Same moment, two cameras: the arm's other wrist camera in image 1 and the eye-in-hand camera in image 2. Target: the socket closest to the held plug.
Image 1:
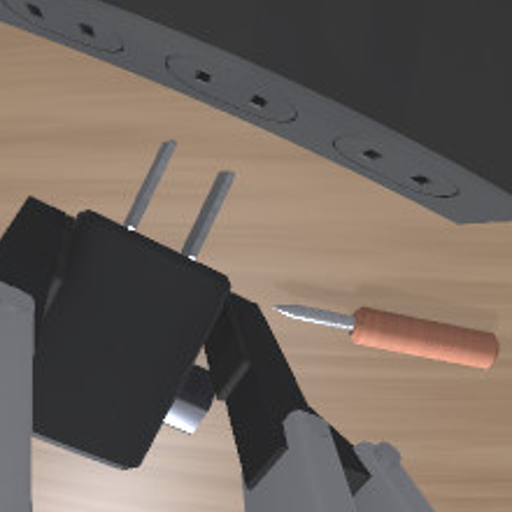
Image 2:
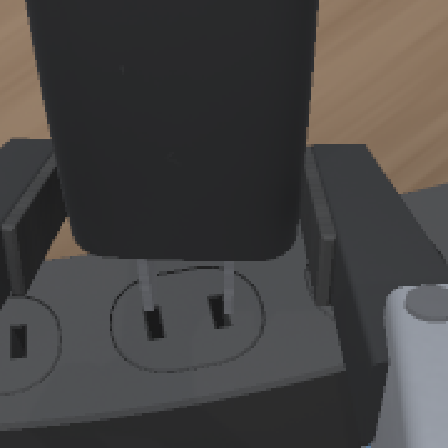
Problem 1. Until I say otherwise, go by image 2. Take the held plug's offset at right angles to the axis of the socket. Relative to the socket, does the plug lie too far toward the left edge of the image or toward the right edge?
It lies too far toward the right edge.

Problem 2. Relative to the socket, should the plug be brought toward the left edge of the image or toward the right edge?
It should be brought toward the left edge.

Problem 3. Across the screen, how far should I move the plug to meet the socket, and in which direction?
1 mm to the left

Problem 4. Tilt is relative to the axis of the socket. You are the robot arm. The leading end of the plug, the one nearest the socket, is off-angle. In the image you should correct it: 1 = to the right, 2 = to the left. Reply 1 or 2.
1

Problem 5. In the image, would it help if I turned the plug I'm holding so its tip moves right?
Yes

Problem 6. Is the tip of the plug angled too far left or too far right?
Too far left

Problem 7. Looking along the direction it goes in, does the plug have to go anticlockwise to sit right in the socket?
Yes

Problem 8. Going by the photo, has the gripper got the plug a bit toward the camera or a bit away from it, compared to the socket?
A bit toward the camera, 8 mm.

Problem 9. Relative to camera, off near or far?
Near

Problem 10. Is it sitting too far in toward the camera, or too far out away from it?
Too far in toward the camera
